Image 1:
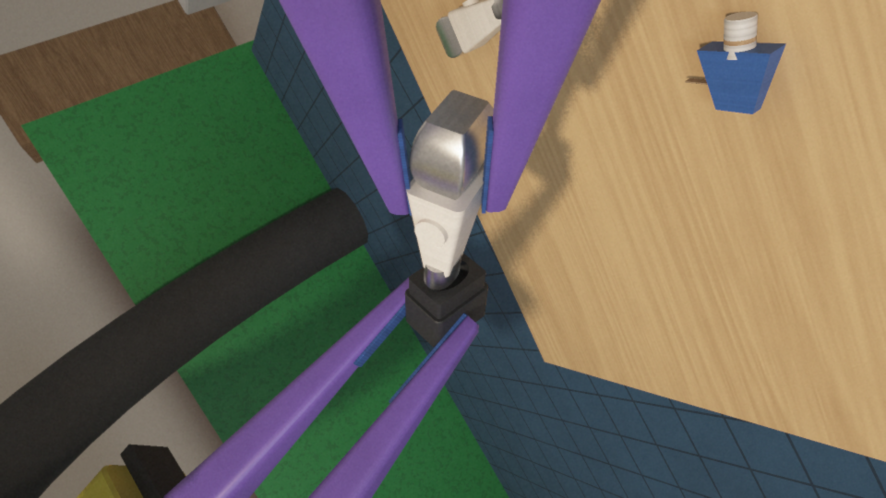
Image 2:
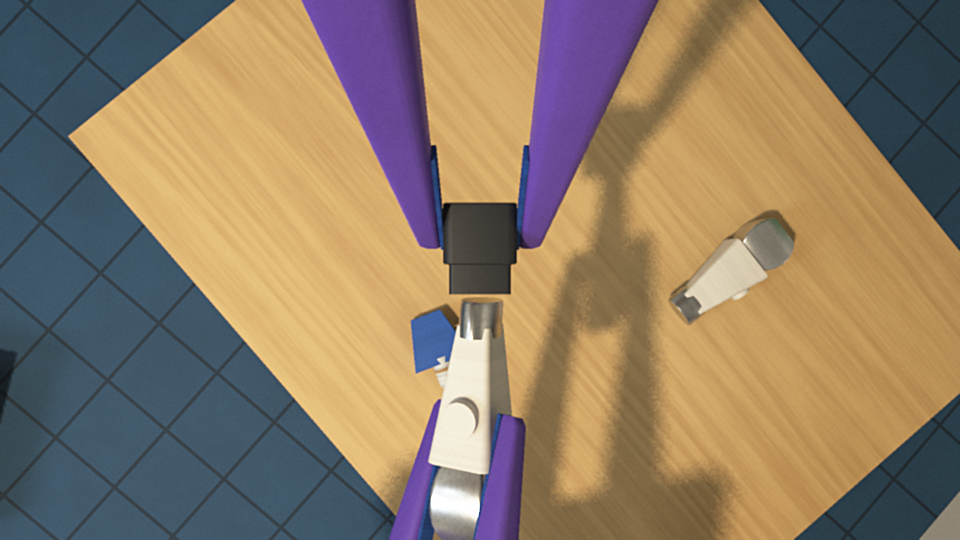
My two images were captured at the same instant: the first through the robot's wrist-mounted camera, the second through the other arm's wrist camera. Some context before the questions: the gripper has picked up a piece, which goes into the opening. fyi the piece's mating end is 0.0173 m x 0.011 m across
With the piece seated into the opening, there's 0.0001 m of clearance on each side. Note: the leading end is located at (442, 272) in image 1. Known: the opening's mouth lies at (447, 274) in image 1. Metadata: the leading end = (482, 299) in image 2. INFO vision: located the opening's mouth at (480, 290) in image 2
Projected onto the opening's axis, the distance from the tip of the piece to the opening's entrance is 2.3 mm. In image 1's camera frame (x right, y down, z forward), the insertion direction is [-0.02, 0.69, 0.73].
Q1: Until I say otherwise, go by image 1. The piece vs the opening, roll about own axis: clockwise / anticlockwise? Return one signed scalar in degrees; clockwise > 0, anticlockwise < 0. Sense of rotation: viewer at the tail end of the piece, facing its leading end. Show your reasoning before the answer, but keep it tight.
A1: Across its leading end, its midline runs from (428, 266) to (455, 278)
Matched to the opening, that would run from (432, 263) to (452, 281)
So it's rolled about 22° anticlockwise
Final answer: -22

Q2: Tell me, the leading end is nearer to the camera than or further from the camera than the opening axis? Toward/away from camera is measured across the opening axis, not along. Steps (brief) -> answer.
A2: Image 1: leading end at (442, 272), opening at (447, 274)
Image 2: leading end at (482, 299), opening at (480, 290)
Let g be the gap along the axis, d the offset away from image 1's camera, and s the offset to the right in image 1
s ≈ -1.9 mm
In image 1 it looks 0.7 mm out along the axis: 0.65 g + 0.76 d + 0.01 s = 0.7
In image 2 it looks 2.5 mm out along the axis: 1.0 g - 0.06 d - 0.06 s = 2.5
Solving: g = 2.3 mm, d = -1.0 mm
Final answer: nearer

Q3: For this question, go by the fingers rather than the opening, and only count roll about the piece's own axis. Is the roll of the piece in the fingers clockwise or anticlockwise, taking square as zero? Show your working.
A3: Across its leading end, its midline runs from (428, 266) to (455, 278)
Square in the fingers, that would run from (426, 272) to (457, 272)
So it's rolled about 27° clockwise
Final answer: clockwise

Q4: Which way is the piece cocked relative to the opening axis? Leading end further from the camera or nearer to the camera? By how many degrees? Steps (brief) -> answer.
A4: If it were straight, the piece would be seen about 41° from end-on
It's seen about 39° from end-on
Its tail end leans 41 - 39 = 2° nearer to the camera, so its leading end points further from the camera
Final answer: further, 2°
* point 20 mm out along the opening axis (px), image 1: (449, 234)
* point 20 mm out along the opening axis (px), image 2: (480, 361)
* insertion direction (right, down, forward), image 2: [0.00, -1.00, -0.06]
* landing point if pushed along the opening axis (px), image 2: (482, 291)
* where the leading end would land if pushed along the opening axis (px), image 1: (441, 276)
